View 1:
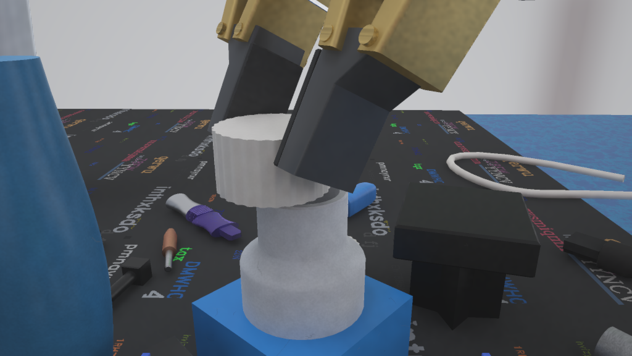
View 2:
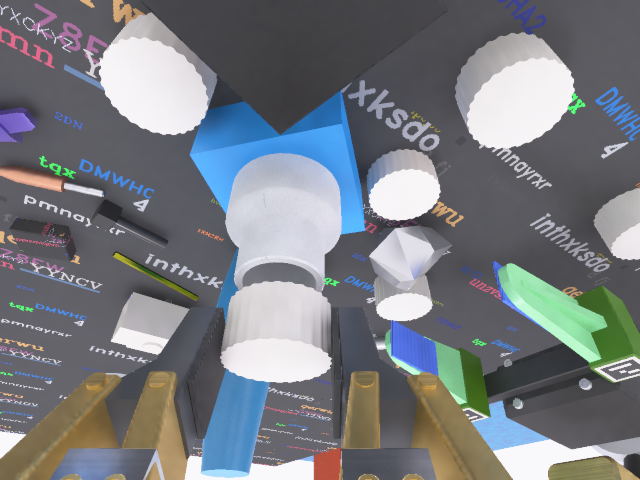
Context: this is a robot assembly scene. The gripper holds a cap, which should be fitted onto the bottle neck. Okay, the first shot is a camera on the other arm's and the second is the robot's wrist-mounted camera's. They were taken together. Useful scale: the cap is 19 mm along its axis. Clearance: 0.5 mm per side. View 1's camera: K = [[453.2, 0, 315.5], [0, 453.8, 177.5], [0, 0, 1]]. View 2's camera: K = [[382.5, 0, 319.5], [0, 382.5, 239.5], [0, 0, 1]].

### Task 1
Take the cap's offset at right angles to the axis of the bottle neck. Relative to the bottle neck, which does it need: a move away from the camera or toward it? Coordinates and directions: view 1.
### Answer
away

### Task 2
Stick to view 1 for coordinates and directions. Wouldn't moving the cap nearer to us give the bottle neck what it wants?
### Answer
No

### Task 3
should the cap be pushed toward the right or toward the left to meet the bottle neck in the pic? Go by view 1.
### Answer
toward the right

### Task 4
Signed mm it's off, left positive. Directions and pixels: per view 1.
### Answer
9 mm

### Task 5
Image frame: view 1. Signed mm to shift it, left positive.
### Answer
-9 mm
